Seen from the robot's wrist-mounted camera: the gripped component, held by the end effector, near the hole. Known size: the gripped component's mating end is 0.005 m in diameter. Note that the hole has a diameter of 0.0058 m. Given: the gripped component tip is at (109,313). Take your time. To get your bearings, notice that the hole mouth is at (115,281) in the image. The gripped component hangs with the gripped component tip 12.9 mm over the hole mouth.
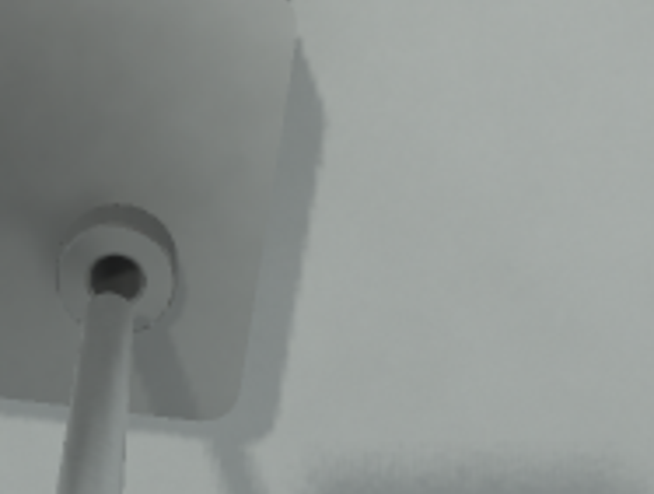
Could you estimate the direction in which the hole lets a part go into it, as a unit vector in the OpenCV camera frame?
[0.00, -0.33, 0.95]
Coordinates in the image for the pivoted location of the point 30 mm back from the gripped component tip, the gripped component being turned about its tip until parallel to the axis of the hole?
(91,459)
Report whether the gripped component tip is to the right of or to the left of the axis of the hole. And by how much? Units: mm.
left, 0.3 mm
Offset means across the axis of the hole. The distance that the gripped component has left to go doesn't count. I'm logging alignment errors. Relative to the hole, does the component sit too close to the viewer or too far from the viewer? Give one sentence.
It sits too close to the viewer.
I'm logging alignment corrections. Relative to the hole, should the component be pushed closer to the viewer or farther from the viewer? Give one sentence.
It should be pushed farther from the viewer.
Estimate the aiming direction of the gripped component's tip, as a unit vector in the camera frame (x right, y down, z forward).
[-0.01, -0.28, 0.96]
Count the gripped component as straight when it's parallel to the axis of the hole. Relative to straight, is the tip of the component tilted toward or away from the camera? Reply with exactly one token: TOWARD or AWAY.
AWAY
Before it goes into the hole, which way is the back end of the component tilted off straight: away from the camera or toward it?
The back end is tilted 3° toward the camera.
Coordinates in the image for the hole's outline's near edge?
(118,257)
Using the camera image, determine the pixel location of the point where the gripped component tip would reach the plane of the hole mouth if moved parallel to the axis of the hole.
(115,267)
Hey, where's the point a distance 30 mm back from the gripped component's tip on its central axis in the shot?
(94,444)
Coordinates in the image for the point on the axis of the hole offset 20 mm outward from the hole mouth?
(106,357)
